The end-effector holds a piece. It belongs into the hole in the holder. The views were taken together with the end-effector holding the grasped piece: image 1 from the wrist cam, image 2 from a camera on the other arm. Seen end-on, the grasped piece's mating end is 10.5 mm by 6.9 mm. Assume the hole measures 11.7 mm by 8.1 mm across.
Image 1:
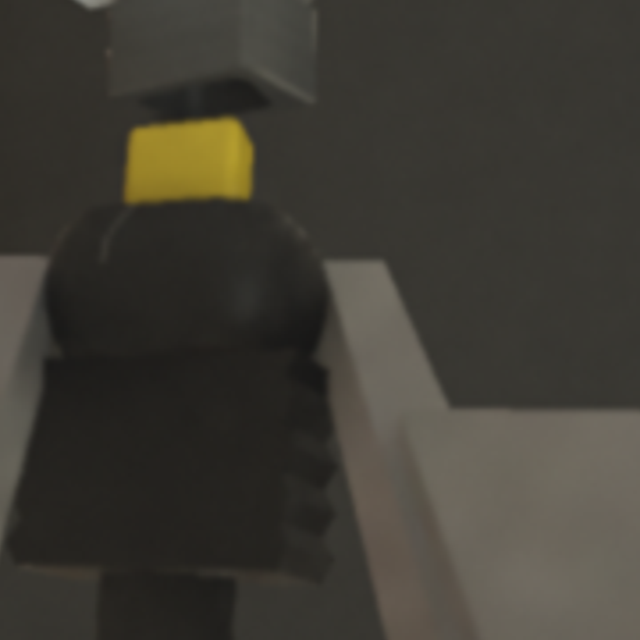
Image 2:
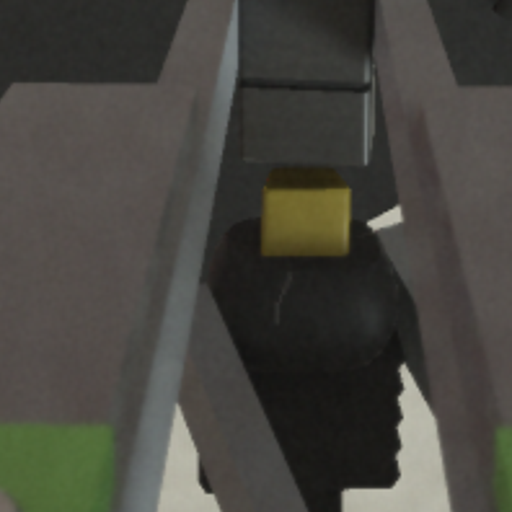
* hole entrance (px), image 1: (210, 101)
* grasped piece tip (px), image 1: (197, 136)
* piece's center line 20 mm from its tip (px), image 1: (182, 360)
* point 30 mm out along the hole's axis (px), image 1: (203, 439)
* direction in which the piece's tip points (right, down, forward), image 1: [0.07, -0.93, 0.36]
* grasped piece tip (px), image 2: (304, 178)
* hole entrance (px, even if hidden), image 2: (308, 143)
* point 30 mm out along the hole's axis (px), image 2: (307, 368)
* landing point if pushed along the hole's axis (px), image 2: (305, 149)
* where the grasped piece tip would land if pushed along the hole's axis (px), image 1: (198, 97)
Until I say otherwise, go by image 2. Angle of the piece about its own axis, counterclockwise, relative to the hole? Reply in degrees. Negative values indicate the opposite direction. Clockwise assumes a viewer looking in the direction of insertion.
-10.2
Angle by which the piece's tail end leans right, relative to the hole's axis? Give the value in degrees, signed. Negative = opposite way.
-1.4
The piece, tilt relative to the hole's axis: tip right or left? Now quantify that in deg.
1.4 deg right
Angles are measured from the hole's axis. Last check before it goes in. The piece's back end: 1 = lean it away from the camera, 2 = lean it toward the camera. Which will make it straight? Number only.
1
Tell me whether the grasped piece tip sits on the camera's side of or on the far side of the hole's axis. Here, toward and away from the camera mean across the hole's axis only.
camera's side
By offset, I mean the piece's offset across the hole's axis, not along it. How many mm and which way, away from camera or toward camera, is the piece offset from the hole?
1.5 mm toward the camera.
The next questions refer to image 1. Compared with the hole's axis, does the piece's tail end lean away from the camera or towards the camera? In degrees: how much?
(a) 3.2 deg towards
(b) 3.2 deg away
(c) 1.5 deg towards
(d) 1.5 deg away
c
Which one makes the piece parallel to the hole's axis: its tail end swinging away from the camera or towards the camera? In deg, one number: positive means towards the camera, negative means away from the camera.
-1.5
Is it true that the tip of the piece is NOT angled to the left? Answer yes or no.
yes
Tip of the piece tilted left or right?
Right
